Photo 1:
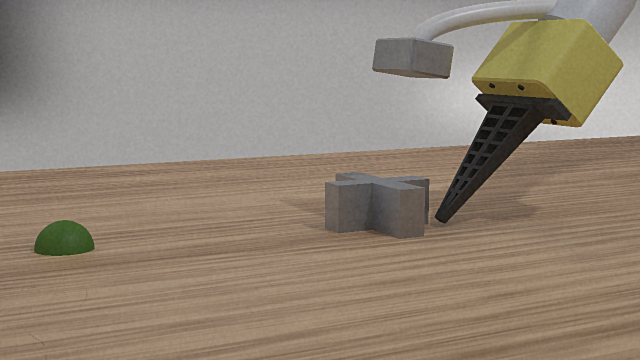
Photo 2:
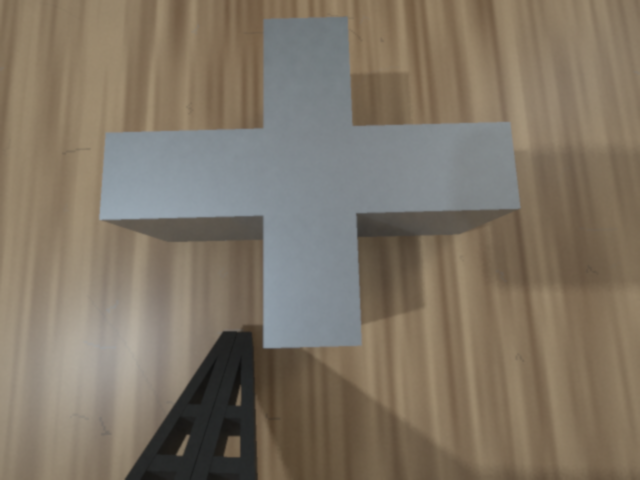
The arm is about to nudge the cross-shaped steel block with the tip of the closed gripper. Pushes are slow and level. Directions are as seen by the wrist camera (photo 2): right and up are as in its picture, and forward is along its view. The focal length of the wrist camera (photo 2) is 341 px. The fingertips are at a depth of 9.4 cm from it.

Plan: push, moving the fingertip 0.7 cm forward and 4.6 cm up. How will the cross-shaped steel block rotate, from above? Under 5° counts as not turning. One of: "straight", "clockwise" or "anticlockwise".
clockwise

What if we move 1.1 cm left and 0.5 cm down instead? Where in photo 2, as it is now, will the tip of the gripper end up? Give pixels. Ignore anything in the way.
[197, 355]
